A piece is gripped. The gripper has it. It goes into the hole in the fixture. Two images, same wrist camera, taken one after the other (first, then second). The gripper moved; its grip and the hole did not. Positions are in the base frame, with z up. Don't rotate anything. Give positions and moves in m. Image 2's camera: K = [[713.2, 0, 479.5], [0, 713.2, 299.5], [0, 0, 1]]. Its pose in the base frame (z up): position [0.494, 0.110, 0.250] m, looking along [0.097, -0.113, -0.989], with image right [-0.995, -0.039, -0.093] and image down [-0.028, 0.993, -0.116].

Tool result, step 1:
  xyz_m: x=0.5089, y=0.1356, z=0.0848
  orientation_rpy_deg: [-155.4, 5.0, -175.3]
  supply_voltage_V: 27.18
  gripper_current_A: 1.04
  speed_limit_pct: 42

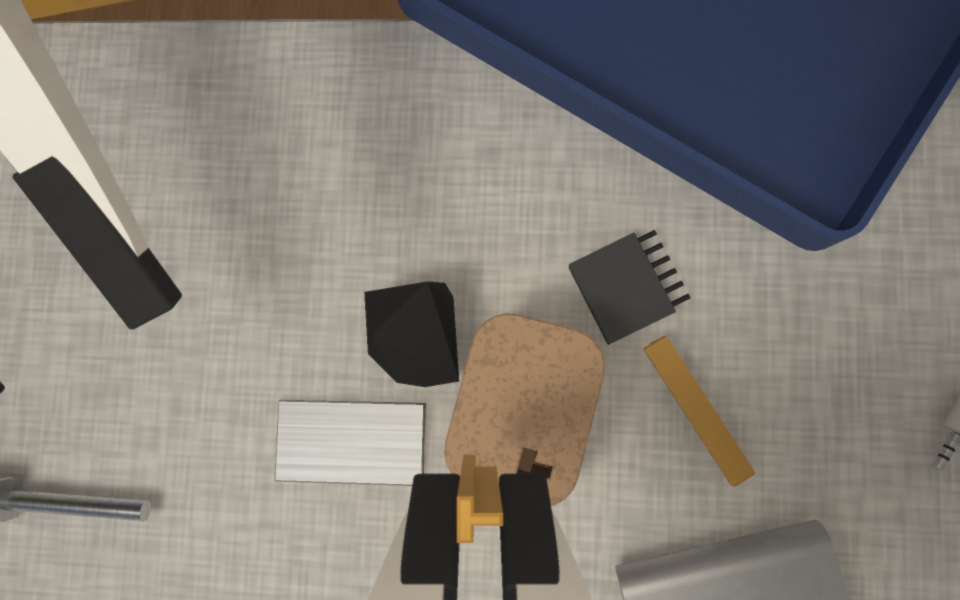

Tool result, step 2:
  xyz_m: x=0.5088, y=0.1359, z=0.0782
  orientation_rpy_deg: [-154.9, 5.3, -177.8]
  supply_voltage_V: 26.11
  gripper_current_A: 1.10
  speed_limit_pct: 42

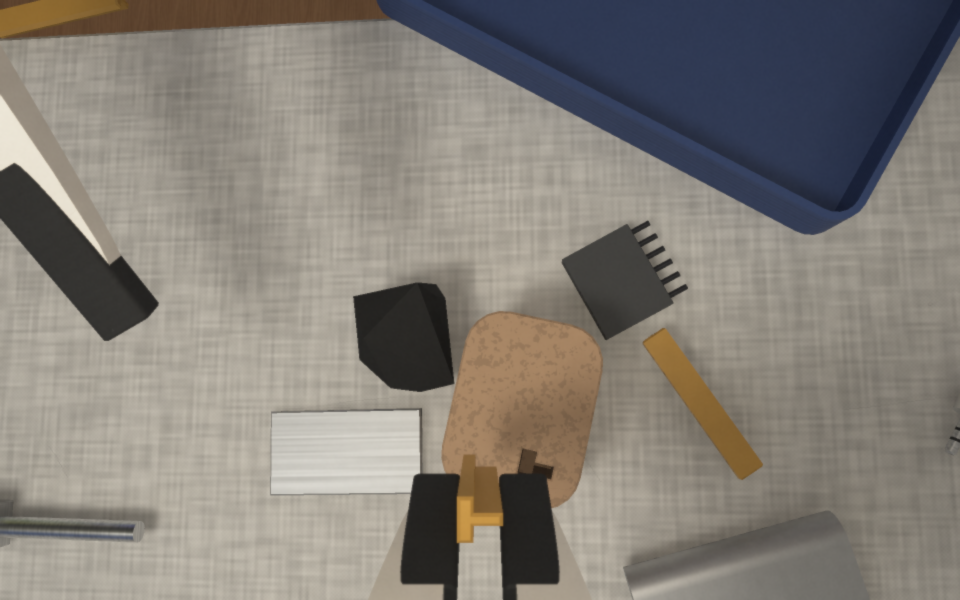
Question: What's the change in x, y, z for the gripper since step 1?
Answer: x=-0.0001, y=0.0003, z=-0.0066
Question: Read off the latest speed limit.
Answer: 42%
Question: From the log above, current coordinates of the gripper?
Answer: x=0.5088, y=0.1359, z=0.0782
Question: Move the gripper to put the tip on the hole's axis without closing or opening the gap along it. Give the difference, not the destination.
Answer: x=-0.0147, y=0.0012, z=0.0000
